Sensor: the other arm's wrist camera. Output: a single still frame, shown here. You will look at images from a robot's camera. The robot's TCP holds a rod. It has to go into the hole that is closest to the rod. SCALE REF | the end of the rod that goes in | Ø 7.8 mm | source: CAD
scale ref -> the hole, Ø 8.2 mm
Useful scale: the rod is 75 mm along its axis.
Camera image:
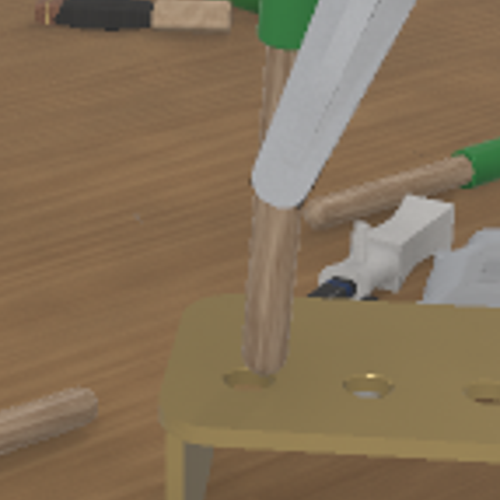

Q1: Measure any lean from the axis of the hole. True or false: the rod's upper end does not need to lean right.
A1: true
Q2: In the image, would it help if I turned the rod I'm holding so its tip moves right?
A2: Yes
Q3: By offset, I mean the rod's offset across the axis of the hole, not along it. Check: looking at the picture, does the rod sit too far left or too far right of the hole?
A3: Too far right
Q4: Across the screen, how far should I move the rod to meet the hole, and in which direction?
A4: 2 mm to the left
